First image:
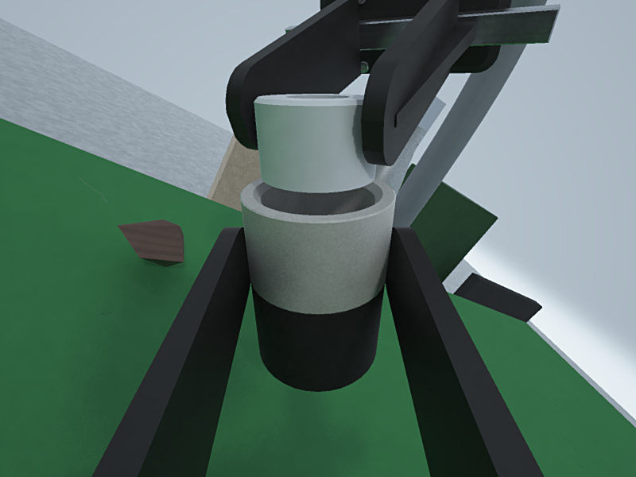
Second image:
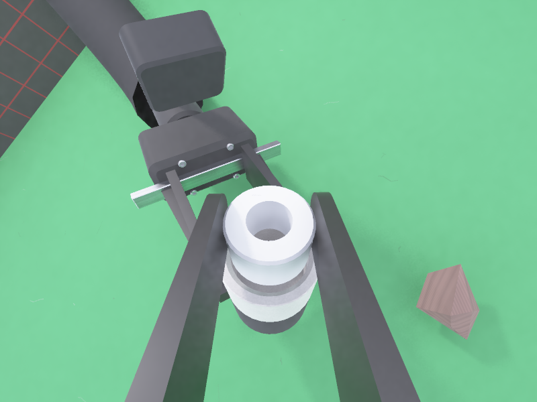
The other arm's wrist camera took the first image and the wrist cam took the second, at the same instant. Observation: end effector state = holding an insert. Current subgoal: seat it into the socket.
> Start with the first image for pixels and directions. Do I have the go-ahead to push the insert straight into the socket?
Yes. It's lined up and straight, so slide it straight in.
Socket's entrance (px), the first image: (317, 189)
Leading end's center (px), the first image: (317, 173)
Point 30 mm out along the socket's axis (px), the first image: (317, 75)
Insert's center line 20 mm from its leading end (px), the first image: (317, 98)
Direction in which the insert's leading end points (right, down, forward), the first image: [0.00, 0.88, 0.47]
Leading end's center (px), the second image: (269, 245)
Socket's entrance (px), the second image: (269, 251)
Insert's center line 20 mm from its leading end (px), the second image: (269, 220)
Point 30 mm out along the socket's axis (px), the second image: (269, 212)
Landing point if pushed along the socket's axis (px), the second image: (269, 251)
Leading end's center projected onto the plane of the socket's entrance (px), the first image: (317, 189)
